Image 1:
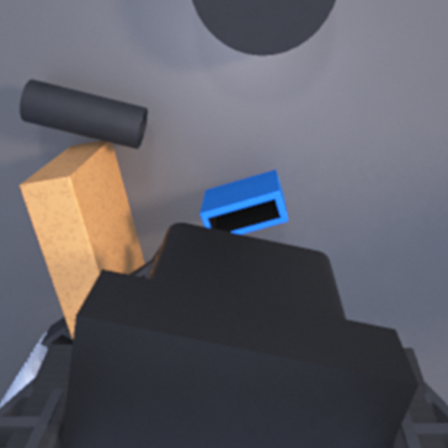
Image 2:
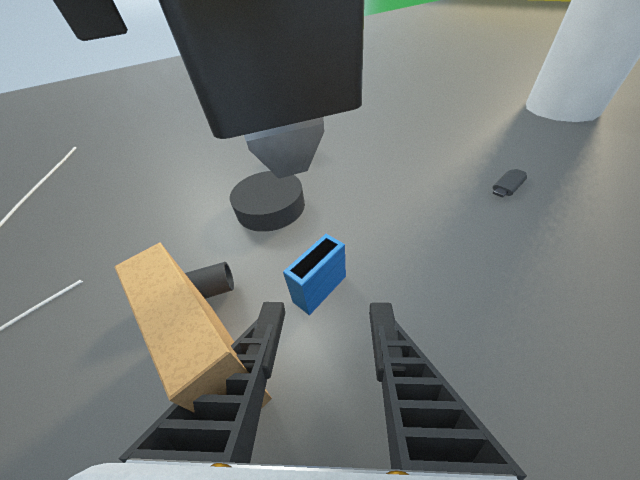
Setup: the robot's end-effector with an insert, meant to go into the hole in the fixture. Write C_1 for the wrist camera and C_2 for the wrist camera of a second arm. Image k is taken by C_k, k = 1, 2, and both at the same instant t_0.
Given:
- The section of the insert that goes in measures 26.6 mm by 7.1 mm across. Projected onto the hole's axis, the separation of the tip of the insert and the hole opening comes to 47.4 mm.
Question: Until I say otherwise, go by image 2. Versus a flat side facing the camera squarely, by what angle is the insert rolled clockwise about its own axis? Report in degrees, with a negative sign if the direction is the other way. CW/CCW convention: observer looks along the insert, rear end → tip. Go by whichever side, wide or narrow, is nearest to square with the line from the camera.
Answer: -8.6
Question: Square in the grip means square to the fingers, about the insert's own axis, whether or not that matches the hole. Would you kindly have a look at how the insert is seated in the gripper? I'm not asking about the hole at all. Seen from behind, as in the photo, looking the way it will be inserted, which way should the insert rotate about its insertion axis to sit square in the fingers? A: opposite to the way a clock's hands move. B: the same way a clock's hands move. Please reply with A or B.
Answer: A
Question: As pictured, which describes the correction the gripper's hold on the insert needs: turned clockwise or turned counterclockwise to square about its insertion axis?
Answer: It needs to be turned counterclockwise.
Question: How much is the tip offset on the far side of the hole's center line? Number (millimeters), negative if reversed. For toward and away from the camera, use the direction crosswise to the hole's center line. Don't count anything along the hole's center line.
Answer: +5
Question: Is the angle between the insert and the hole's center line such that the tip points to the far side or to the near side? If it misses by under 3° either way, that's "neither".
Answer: neither
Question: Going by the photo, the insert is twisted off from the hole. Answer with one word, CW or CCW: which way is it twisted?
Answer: CW
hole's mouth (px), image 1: [244, 217]
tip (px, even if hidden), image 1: [238, 258]
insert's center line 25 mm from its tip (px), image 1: [234, 301]
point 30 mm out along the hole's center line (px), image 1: [242, 250]
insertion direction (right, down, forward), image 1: [0.04, -0.37, 0.93]
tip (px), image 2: [292, 172]
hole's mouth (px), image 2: [314, 257]
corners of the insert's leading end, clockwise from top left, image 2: [277, 174], [305, 167], [307, 171], [278, 178]
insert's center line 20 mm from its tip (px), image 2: [282, 121]
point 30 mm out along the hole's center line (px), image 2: [307, 212]
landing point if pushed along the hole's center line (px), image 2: [307, 251]
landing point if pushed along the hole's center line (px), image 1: [240, 205]
